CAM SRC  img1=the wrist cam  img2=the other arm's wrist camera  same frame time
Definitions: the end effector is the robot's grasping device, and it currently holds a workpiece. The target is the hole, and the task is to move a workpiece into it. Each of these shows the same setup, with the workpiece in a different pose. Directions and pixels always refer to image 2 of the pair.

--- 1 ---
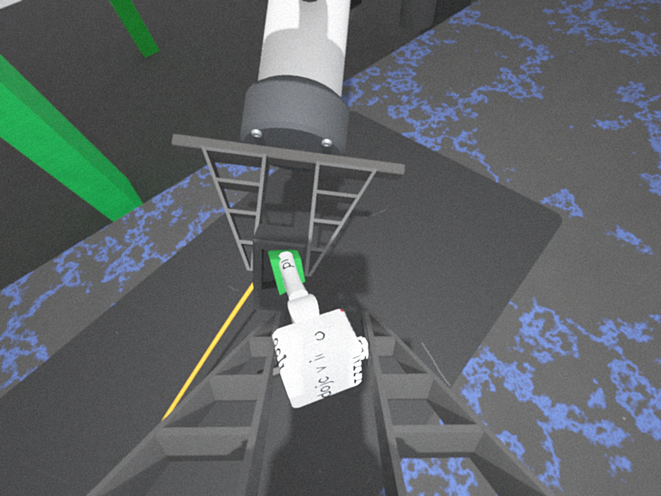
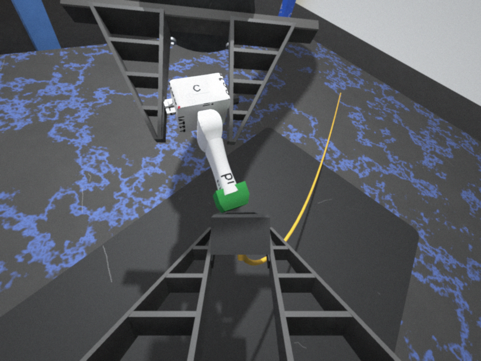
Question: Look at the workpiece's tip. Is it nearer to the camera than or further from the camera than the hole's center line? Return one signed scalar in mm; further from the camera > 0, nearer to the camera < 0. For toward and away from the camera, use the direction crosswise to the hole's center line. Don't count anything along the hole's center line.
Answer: -8
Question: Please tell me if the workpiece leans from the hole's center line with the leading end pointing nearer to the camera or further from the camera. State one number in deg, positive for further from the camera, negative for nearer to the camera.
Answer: -2
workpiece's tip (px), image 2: (233, 208)
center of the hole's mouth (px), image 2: (241, 213)

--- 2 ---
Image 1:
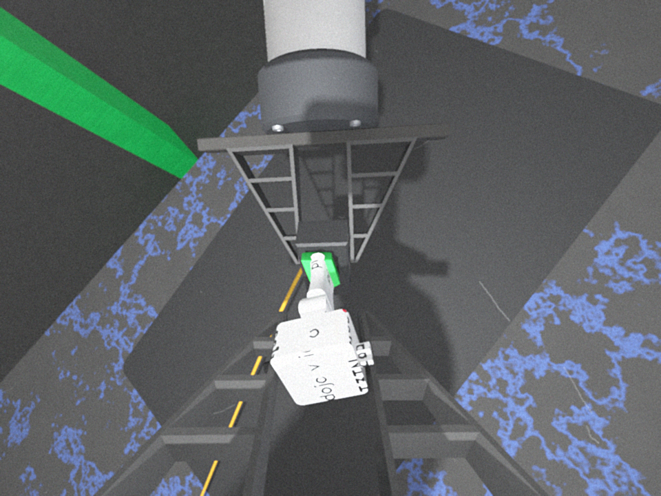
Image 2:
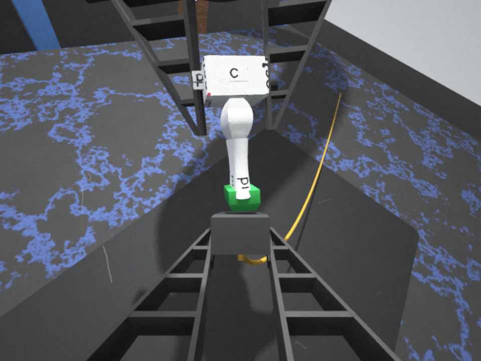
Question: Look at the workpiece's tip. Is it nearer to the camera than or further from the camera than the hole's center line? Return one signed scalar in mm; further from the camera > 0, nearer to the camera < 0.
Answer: -6
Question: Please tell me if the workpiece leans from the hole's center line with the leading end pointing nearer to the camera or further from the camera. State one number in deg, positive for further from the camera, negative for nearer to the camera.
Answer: 16
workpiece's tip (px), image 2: (241, 206)
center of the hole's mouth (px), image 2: (241, 213)

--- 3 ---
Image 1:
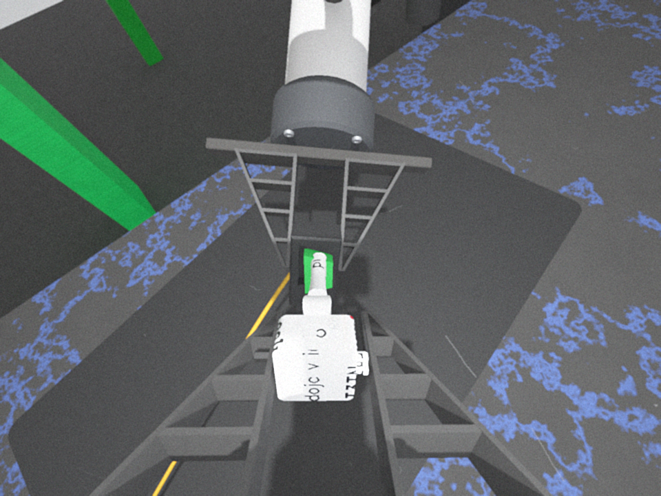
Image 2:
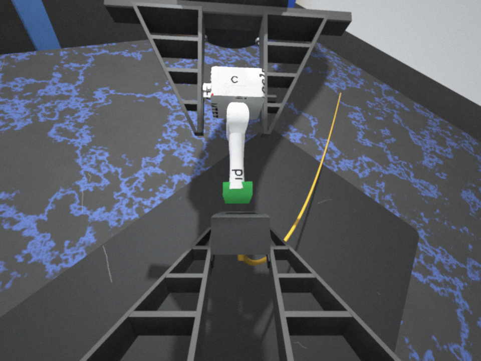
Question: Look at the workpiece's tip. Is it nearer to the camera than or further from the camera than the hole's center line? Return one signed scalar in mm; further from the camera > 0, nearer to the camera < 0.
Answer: -5
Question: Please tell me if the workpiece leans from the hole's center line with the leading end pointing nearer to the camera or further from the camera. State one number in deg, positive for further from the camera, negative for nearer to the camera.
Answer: 0
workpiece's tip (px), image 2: (236, 203)
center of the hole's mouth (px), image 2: (241, 213)
